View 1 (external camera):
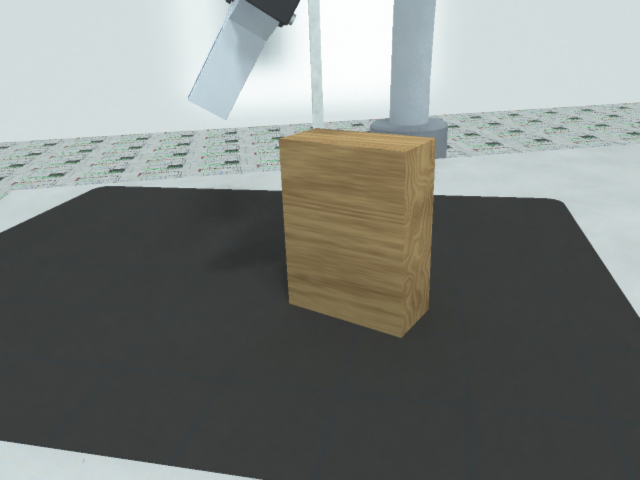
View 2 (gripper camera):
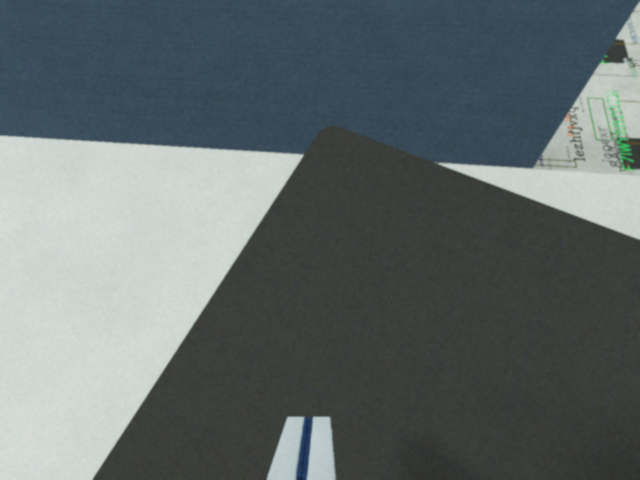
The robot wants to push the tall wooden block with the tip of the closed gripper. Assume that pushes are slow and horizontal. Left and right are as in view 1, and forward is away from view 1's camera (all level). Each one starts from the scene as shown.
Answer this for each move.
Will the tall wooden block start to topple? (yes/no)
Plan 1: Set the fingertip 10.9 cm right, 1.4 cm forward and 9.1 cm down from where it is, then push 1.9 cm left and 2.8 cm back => no
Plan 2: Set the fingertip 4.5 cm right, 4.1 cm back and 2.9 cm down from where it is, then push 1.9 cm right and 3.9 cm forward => yes
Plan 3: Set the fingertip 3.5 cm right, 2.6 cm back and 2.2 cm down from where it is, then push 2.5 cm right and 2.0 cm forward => yes
